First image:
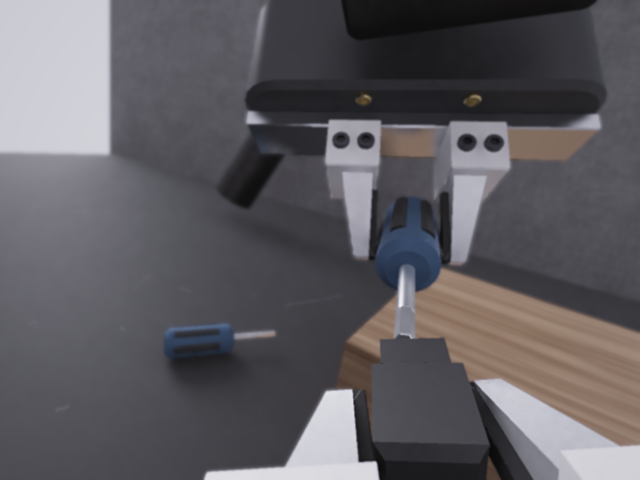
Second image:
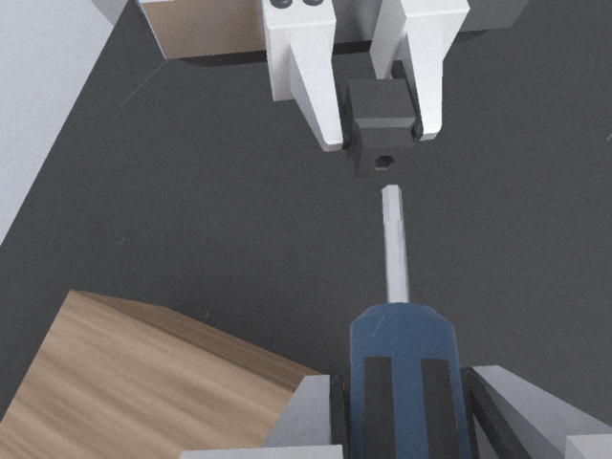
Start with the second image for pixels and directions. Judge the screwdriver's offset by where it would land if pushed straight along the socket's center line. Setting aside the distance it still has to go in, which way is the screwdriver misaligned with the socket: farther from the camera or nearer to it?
Farther

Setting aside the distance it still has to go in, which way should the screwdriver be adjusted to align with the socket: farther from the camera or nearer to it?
Nearer

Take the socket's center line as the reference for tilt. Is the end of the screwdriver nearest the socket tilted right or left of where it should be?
right

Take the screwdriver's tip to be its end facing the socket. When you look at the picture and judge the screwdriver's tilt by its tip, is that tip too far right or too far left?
The tip is too far right.

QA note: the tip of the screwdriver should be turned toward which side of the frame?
Left
